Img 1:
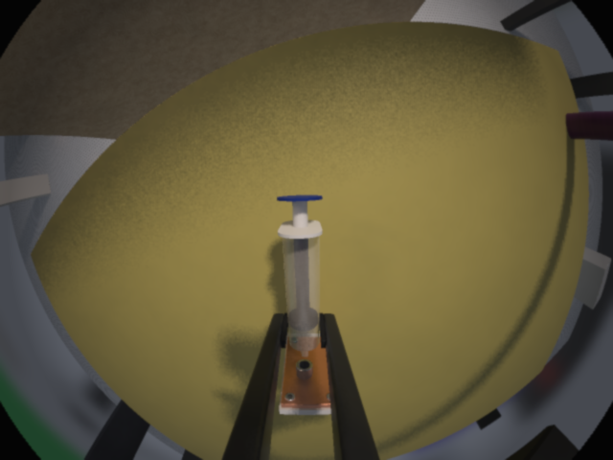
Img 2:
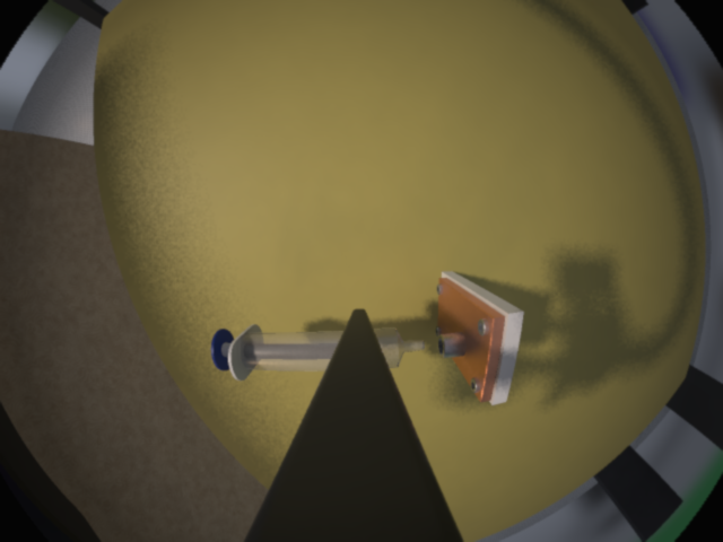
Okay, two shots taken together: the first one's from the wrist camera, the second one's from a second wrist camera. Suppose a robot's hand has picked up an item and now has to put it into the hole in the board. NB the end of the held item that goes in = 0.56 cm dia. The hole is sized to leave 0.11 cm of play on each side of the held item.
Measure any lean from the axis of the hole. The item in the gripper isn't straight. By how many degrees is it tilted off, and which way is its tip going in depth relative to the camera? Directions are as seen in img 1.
2°, tip toward the camera
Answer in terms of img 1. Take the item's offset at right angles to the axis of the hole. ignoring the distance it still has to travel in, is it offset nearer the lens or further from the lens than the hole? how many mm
further from the lens, 2.7 mm
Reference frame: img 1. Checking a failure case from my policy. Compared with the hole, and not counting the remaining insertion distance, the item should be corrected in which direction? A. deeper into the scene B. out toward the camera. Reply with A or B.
B
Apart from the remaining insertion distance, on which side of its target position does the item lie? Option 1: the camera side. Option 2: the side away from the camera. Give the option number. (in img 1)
2
